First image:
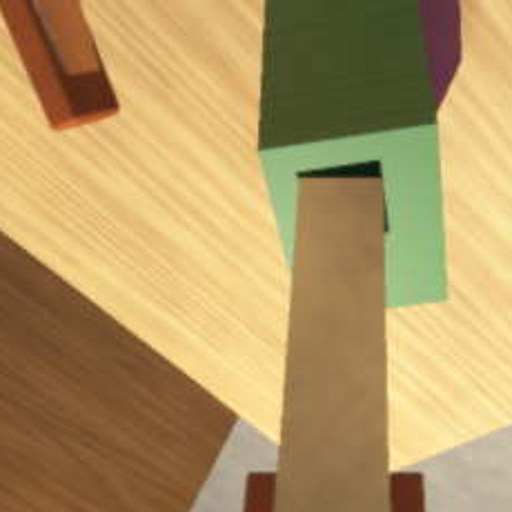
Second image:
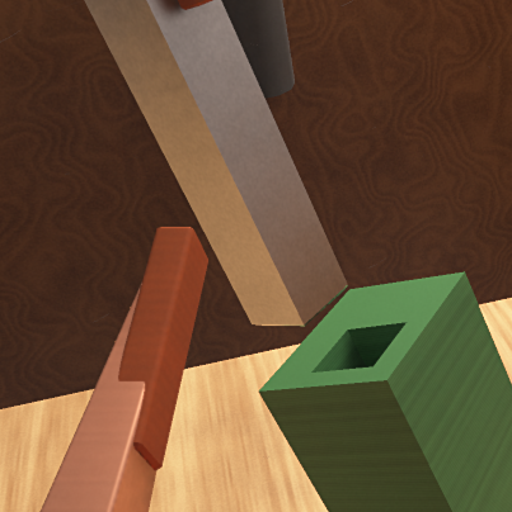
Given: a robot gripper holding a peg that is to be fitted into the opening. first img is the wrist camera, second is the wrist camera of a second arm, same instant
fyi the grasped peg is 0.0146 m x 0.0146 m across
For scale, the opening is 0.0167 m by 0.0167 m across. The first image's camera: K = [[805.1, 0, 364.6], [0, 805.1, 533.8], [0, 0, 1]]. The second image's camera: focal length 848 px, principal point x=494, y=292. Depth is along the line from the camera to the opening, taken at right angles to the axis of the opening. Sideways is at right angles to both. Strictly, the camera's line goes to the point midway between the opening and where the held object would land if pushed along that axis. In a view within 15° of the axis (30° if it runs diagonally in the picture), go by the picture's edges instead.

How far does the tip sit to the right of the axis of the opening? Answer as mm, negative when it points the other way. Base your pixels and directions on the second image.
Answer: -7.0

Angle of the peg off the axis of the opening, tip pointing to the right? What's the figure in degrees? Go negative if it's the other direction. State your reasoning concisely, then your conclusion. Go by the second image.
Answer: Tip at x=301, y=307
50 mm back along its center line: x=188, y=72
If it were straight, that would be at x=179, y=75
The difference has a component of 9.8 px to the right
At about 5.76 px/mm, that's 9.8 / 5.76 = 1.7 mm
Its back end leans asin(1.7 / 50) = 2° that way, so its tip points to the left
So: -2

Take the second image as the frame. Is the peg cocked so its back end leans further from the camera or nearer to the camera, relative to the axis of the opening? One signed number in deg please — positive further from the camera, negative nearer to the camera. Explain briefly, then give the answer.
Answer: If it were straight, the peg would be seen about 69° from end-on
It's seen about 67° from end-on
Its back end leans 69 - 67 = 2° nearer to the camera, so its tip points further from the camera
So: -2

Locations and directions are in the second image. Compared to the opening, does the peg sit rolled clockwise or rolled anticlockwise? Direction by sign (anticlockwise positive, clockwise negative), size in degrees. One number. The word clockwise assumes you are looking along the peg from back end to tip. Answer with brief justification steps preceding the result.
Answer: Across its tip, its midline runs from x=281, y=325 to x=320, y=290
Matched to the opening, that would run from x=285, y=325 to x=317, y=291
So it's rolled about 8° clockwise
So: -8

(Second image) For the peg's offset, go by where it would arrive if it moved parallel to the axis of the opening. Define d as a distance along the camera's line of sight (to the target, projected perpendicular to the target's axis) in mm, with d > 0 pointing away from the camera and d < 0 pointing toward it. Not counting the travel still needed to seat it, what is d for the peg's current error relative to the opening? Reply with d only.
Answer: -6.7
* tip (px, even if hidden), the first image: x=342, y=212
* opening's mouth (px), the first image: x=344, y=203
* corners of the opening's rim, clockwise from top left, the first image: x=295, y=172, x=380, y=159, x=389, y=232, x=311, y=243
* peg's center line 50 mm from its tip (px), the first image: x=336, y=423
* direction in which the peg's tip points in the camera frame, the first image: [0.00, -0.84, 0.54]
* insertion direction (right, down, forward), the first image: [-0.05, -0.83, 0.55]
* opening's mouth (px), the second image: x=359, y=347
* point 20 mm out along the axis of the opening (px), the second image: x=320, y=270
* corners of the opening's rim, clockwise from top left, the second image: x=347, y=329, x=406, y=322, x=373, y=366, x=311, y=372
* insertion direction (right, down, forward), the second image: [0.34, 0.84, 0.42]
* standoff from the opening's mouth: 16.9 mm
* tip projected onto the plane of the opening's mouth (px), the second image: x=336, y=373
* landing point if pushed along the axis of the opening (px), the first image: x=339, y=158

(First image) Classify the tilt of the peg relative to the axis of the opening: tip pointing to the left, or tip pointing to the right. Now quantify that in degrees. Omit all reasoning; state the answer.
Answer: right, 3°

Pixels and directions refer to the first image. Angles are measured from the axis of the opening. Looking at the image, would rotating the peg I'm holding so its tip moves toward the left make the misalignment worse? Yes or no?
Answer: No

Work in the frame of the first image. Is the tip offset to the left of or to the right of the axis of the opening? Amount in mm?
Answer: left, 0.6 mm

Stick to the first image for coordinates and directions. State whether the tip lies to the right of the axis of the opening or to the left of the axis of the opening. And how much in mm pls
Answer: left, 0.6 mm
